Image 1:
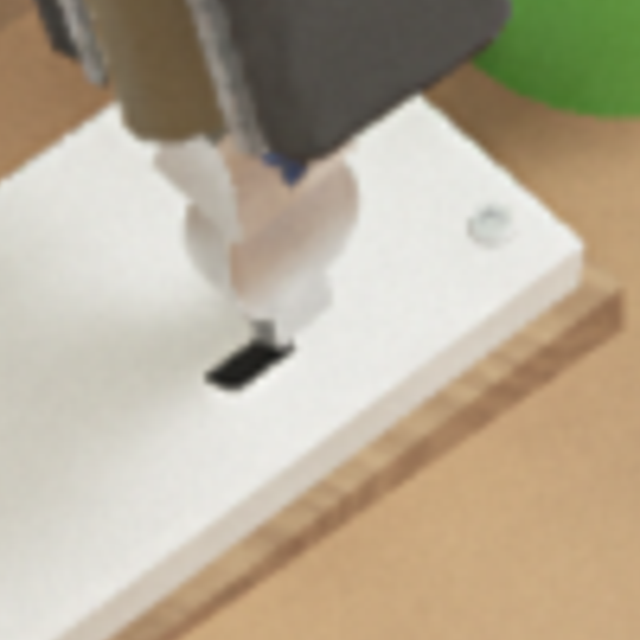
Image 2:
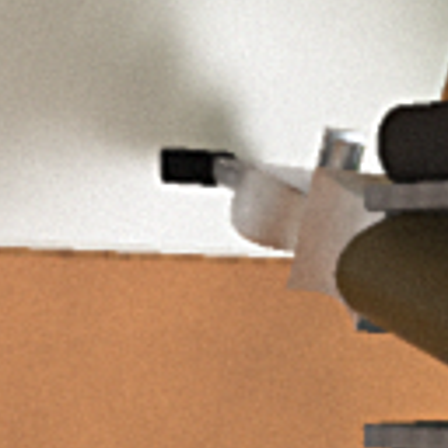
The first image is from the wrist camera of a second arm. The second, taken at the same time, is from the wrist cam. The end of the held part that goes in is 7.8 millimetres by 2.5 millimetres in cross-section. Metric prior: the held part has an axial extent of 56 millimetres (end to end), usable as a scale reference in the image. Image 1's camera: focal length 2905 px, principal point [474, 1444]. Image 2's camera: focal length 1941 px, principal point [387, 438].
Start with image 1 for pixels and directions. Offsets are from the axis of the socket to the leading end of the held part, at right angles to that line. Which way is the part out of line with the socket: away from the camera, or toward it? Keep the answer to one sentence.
It is out of line away from the camera.
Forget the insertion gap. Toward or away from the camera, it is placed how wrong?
Too far away from the camera
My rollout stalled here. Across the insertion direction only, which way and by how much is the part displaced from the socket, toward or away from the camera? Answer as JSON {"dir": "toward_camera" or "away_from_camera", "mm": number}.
{"dir": "away_from_camera", "mm": 3.2}
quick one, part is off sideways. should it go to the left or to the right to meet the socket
to the left
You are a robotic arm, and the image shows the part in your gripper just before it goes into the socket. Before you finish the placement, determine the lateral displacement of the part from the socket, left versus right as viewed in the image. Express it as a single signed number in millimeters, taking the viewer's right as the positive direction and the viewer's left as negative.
+4.0 mm
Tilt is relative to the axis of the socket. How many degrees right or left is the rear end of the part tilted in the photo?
7.3° left.
